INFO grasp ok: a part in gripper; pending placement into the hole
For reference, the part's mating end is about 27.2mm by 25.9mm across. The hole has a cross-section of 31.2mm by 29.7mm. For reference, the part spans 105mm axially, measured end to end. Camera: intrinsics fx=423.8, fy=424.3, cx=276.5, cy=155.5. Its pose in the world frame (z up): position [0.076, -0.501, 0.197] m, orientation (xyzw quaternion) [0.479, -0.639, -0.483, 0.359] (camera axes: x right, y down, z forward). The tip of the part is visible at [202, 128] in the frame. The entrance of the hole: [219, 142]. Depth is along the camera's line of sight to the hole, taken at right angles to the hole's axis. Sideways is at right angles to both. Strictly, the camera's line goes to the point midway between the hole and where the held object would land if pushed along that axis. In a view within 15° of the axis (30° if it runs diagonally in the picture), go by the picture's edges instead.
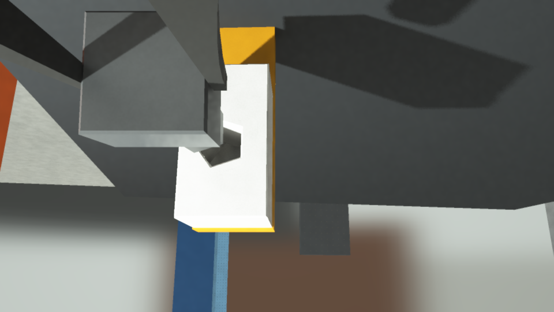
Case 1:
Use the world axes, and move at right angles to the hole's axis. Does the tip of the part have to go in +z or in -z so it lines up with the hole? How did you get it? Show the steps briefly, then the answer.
Move right ≈ 4.9 mm, along [-0.21, -0.83, -0.52]
Move away from the camera ≈ -0.8 mm, along [0.13, 0.50, -0.86]
z: 4.9 × -0.52 + -0.8 × -0.86 = -1.9 mm
So: -z
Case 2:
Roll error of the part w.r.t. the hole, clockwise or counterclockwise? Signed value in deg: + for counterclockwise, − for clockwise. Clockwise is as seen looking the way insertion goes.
0
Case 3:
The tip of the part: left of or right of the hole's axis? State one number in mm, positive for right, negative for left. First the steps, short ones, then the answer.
Tip at [202, 128], hole at [219, 142]
Gap along the axis ≈ 29.9 mm
Pushed straight in, it lands at [212, 144]
Its miss has a component of 7.8 px left
Scale that way ≈ 1.6 px/mm
Offset = 7.8 / 1.6 = 4.9 mm
So: -4.9
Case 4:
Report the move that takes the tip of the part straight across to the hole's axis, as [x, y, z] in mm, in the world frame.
[-1.1, -4.4, -1.8]
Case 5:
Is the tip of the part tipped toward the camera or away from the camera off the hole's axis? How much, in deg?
Away, 9°
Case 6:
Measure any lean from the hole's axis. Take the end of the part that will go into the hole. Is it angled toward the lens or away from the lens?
Away from the lens
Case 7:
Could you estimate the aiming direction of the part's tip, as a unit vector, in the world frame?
[-0.95, 0.28, -0.17]
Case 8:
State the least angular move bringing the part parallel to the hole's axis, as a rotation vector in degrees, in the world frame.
[2, 9, 2]
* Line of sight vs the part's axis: 14°
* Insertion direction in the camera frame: [0.04, 0.28, 0.96]
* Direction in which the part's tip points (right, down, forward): [0.00, 0.11, 0.99]
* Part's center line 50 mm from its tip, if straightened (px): [179, 91]
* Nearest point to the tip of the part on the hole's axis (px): [210, 125]
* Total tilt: 10°
